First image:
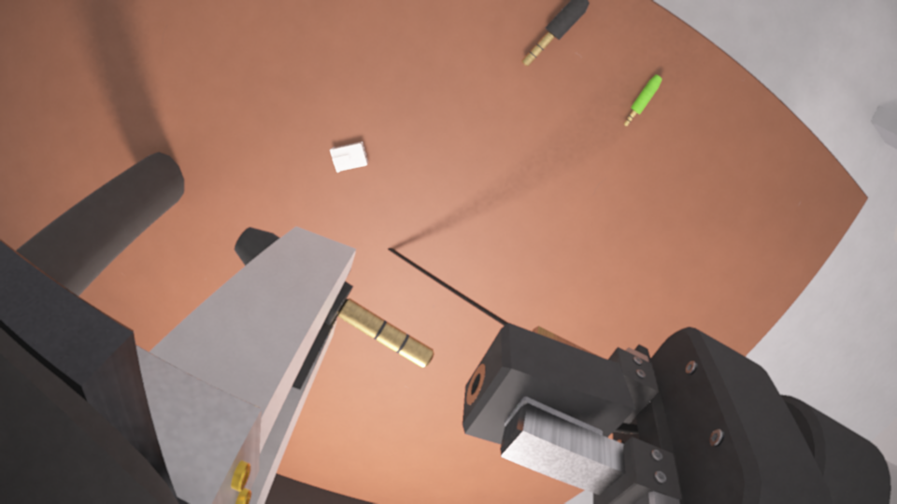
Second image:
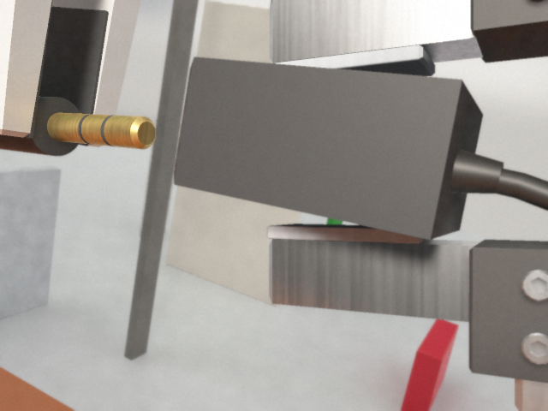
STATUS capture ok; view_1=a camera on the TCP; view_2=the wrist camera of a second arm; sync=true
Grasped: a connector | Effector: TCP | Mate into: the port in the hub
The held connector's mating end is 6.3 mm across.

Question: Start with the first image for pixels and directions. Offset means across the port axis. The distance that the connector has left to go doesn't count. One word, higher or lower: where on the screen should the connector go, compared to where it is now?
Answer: lower
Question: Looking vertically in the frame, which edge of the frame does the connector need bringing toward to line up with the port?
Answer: The bottom edge
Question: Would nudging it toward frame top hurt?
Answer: Yes
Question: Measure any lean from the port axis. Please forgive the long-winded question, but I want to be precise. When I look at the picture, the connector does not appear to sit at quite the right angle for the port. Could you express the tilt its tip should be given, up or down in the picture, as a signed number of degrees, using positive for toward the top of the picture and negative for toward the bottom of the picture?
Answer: +10°
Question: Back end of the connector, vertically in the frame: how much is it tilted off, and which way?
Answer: 10°, up
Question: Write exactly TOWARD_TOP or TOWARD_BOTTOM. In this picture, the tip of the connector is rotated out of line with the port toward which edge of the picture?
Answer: TOWARD_BOTTOM
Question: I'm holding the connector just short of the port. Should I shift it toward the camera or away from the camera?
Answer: I should shift it toward the camera.
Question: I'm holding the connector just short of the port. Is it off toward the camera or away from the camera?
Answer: It's off away from the camera.
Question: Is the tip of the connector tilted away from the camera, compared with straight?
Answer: Yes
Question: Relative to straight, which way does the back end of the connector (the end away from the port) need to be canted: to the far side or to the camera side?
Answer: Far side
